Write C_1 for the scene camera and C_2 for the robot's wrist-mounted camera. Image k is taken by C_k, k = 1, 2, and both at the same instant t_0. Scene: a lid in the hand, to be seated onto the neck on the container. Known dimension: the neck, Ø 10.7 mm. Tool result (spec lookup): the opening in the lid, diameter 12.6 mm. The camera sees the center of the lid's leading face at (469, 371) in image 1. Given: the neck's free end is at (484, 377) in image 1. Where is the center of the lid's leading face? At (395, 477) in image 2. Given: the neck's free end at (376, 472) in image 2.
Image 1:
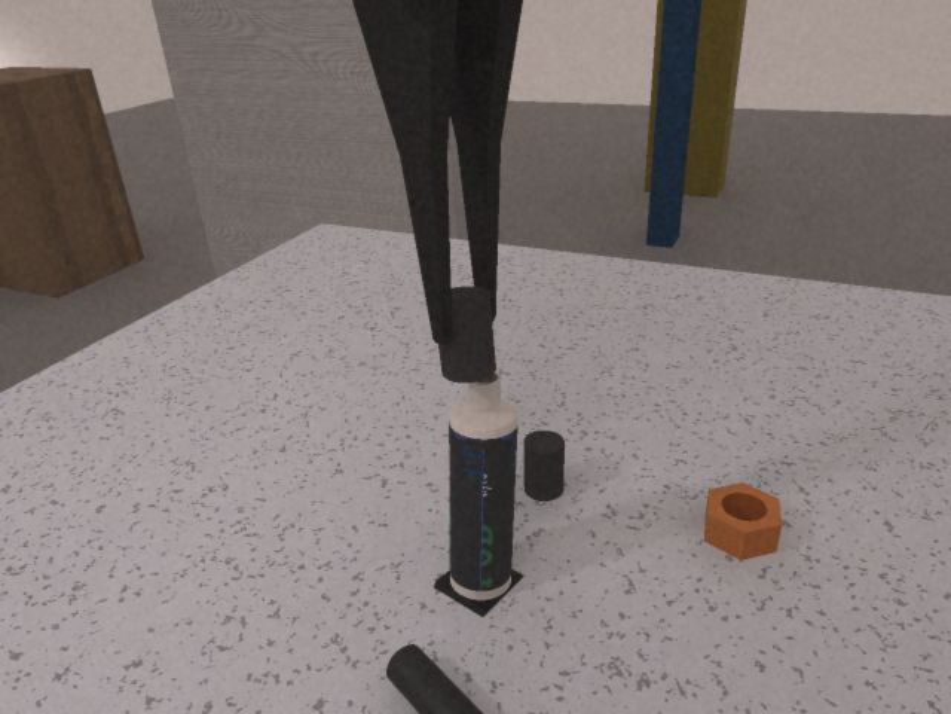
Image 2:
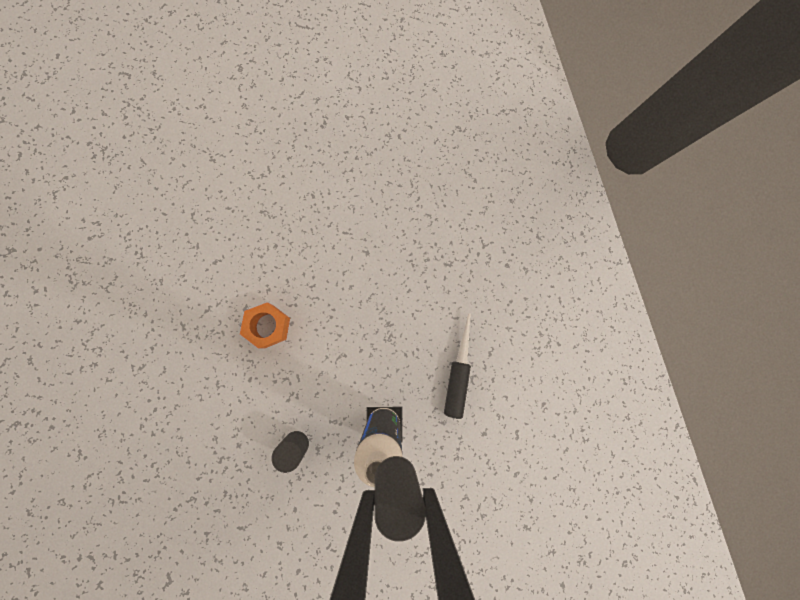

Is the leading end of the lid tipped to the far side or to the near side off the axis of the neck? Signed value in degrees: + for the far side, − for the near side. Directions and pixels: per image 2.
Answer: -4

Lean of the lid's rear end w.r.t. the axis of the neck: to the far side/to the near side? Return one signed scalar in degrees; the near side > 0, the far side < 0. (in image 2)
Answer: -4

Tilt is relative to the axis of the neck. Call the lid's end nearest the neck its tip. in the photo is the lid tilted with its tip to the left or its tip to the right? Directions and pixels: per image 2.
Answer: left

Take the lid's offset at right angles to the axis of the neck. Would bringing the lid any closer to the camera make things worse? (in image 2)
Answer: Yes
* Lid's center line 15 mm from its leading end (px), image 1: (464, 325)
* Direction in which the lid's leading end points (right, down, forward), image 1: [0.09, 0.90, 0.43]
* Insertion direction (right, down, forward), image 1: [-0.01, 0.90, 0.43]
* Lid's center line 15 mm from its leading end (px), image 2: (398, 498)
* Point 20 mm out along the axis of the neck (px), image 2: (373, 495)
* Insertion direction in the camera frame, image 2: [-0.02, 0.15, 0.99]
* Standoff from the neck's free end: 4.9 mm
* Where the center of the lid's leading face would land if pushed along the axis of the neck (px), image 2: (395, 472)
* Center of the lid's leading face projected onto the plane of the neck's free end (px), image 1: (469, 385)

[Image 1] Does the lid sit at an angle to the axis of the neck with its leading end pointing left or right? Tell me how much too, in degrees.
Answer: 6° right
